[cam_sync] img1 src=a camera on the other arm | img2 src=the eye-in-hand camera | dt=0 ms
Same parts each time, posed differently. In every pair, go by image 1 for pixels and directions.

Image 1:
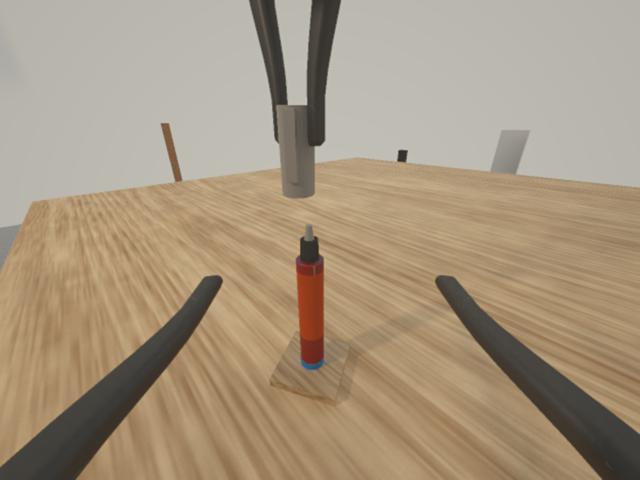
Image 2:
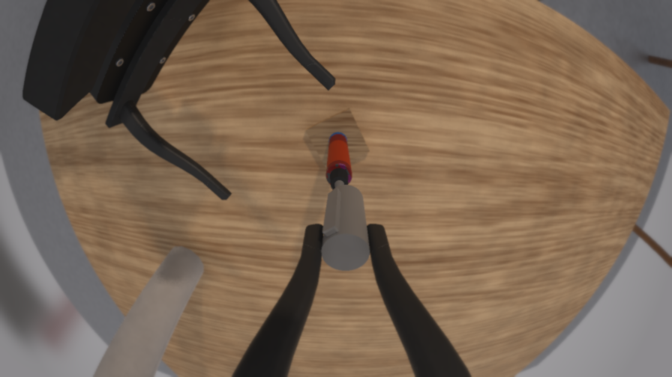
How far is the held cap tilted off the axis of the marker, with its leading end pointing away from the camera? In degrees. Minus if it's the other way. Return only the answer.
2.4

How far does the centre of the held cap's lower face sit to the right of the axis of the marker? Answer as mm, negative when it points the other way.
-4.5
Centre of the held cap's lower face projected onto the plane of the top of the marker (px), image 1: x=300, y=225
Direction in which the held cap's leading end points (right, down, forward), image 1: [-0.01, 0.89, 0.46]

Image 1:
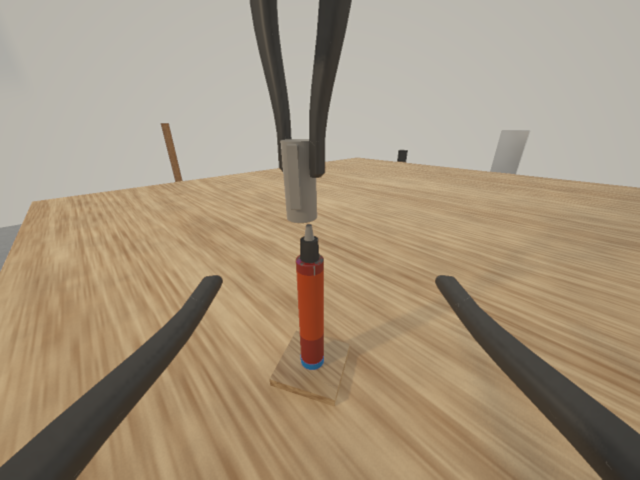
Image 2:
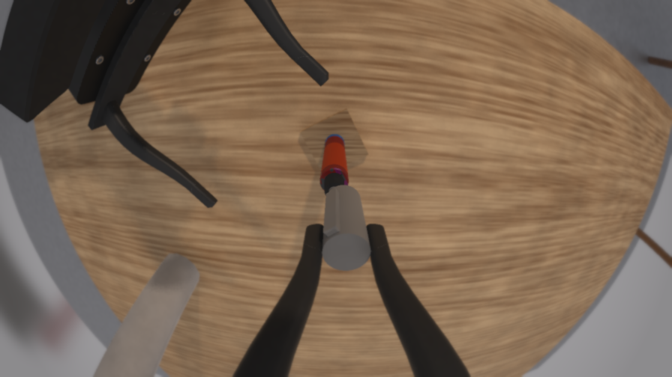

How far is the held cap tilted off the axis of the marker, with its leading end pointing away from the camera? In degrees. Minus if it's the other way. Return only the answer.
0.5

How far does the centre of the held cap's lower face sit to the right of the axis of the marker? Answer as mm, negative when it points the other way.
-3.4
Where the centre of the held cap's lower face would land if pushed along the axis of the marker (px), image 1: x=302, y=223
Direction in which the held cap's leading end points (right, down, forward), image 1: [0.02, 0.90, 0.43]
